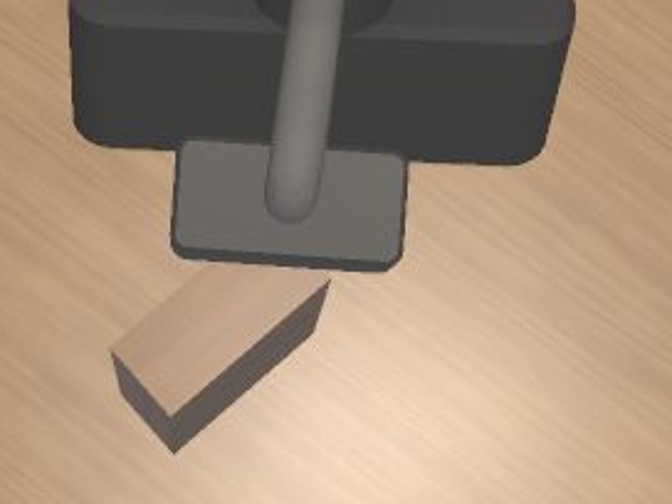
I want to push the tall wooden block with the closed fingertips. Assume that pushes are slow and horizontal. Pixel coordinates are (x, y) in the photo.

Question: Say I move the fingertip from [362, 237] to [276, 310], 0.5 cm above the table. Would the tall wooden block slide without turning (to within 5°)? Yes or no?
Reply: Yes
